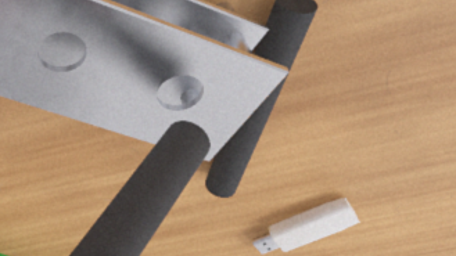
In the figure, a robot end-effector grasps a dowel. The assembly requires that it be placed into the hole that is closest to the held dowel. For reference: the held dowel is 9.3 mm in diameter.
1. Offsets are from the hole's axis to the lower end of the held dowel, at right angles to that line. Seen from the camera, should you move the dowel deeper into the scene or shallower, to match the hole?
Shallower

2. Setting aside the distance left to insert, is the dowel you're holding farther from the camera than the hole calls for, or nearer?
Farther

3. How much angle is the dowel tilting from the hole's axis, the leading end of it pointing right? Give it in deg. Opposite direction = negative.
30

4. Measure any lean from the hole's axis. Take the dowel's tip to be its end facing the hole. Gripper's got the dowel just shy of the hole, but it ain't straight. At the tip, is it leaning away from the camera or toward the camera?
Away

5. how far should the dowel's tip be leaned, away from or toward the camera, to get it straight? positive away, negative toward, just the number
-17°

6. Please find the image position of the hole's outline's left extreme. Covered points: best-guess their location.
(157, 99)

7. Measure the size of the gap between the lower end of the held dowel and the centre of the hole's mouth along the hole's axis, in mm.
10.0 mm

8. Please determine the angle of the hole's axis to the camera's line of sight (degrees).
42 deg

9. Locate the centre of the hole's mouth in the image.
(180, 93)

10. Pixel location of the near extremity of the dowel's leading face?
(186, 120)

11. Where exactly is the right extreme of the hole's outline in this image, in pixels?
(203, 87)

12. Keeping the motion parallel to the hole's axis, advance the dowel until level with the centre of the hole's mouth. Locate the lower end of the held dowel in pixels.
(179, 107)

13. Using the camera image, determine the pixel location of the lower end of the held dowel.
(188, 140)
